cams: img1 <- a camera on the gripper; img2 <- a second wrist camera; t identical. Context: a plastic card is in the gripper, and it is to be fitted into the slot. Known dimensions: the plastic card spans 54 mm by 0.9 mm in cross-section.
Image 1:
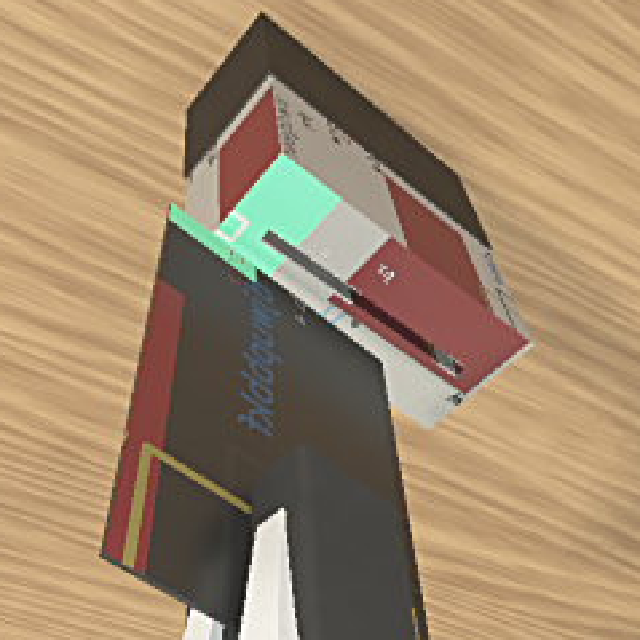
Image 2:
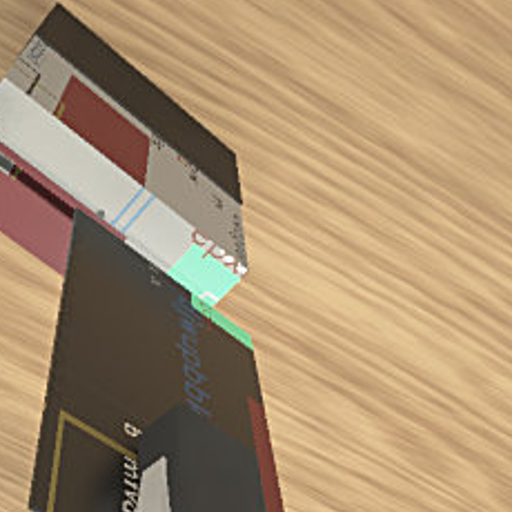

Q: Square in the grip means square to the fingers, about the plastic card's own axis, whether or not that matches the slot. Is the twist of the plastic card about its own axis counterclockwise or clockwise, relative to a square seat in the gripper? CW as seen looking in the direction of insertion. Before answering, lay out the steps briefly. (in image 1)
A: Across its leading end, its midline runs from (176, 208) to (375, 358)
Square in the fingers, that would run from (179, 205) to (372, 360)
So it's rolled about 2° counterclockwise
Answer: counterclockwise
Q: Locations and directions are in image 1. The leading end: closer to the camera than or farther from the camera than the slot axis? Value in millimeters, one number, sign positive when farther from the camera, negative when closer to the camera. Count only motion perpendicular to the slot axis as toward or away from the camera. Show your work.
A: Image 1: leading end at (281, 287), slot at (369, 308)
Image 2: leading end at (167, 275), slot at (89, 227)
Let g be the gap along the axis, d the offset away from image 1's camera, and s the offset to the right in image 1
s ≈ -16.5 mm
In image 1 it looks -8.3 mm out along the axis: 0.58 g + 0.81 d + 0.06 s = -8.3
In image 2 it looks 6.0 mm out along the axis: 0.44 g - 0.8 d + 0.41 s = 6.0
Solving: g = 5.5 mm, d = -12.9 mm
Answer: -12.9
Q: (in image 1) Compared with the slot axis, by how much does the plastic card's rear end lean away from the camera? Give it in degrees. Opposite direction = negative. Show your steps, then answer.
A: If it were straight, the plastic card would be seen about 33° from end-on
It's seen about 30° from end-on
Its rear end leans 33 - 30 = 3° closer to the camera, so its leading end points farther from the camera
Answer: -3
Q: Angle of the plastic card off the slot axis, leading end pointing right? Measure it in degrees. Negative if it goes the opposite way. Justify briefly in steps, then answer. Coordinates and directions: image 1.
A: Leading end at (281, 287)
30 mm back along its center line: (283, 379)
If it were straight, that would be at (292, 385)
The difference has a component of 7.4 px left
At about 5.95 px/mm, that's 7.4 / 5.95 = 1.2 mm
Its rear end leans asin(1.2 / 30) = 2° that way, so its leading end points right
Answer: 2
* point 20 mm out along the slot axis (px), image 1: (384, 369)
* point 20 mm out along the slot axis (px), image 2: (78, 268)
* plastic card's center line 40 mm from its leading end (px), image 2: (173, 385)
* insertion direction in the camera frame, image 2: [0.09, -0.60, 0.80]
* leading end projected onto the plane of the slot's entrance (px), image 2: (168, 264)
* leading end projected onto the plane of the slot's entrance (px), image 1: (279, 272)
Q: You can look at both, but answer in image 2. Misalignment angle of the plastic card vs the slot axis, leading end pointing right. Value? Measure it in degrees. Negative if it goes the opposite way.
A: -3
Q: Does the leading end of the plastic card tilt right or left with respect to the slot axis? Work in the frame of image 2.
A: left
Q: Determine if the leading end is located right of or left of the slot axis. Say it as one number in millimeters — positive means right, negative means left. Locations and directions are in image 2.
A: 19.8
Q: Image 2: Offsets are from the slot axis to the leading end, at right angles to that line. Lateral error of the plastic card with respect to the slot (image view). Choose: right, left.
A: Right
